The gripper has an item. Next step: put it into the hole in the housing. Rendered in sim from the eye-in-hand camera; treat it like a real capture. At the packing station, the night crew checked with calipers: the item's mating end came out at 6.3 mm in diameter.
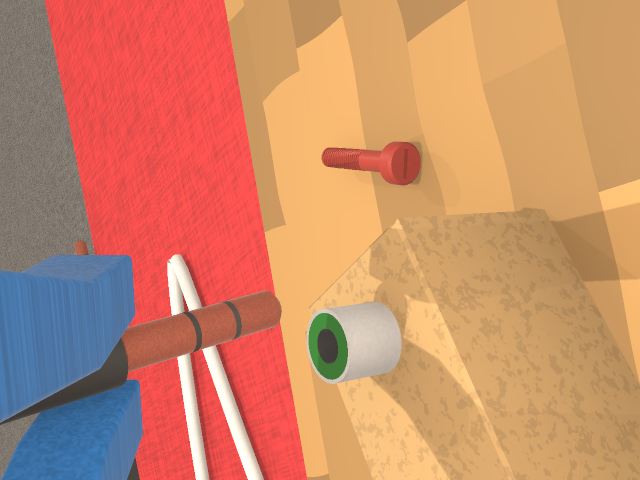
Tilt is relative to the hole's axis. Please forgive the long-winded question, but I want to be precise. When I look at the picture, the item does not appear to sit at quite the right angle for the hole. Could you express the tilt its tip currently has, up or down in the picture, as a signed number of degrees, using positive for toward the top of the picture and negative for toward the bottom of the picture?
+7°
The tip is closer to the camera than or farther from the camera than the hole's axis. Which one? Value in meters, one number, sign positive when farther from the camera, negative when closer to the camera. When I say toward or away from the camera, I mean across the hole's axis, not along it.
-0.011
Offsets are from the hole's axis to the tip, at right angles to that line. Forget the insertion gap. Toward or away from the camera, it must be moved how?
Away from the camera
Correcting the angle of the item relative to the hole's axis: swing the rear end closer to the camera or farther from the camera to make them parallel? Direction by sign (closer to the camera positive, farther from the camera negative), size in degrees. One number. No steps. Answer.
-4
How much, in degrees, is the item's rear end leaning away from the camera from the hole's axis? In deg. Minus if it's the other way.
-4
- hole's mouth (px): (327, 346)
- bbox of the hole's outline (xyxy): [317, 328, 338, 364]
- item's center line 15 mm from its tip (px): (198, 329)
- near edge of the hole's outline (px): (337, 345)
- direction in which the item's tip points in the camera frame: [0.75, -0.17, 0.64]
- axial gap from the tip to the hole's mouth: 0.018 m
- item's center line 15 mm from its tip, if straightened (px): (193, 317)
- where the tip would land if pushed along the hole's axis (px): (355, 296)
